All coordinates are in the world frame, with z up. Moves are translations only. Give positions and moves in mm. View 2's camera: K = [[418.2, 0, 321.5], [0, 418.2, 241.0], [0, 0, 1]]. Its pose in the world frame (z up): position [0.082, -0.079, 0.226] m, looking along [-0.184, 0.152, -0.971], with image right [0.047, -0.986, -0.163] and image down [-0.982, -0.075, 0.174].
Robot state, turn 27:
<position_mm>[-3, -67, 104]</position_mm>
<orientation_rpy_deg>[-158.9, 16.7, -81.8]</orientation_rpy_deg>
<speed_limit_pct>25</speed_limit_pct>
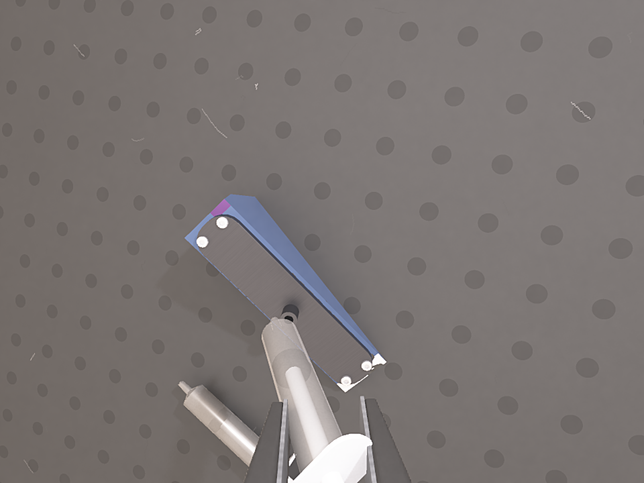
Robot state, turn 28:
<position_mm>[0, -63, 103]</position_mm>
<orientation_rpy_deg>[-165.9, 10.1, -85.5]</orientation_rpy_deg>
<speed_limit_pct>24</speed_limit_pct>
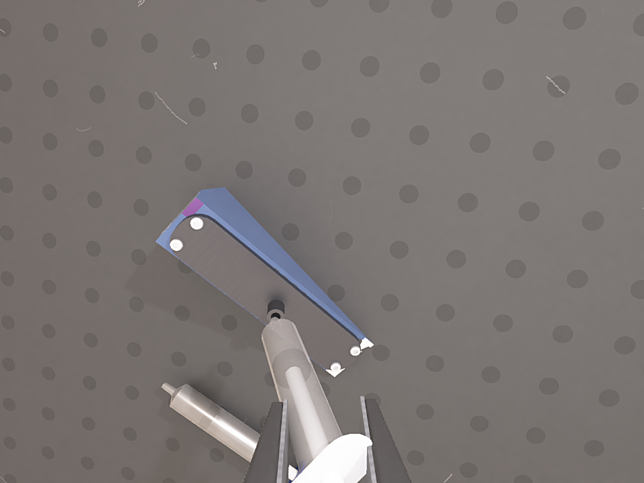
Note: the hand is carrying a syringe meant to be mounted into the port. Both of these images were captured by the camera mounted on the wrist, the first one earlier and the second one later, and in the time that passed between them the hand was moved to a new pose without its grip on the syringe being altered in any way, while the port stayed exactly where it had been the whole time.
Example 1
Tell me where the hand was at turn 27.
[-3, -67, 104]
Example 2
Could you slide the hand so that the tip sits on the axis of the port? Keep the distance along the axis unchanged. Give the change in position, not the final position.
[-10, 0, -2]
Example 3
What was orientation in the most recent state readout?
[-165.9, 10.1, -85.5]
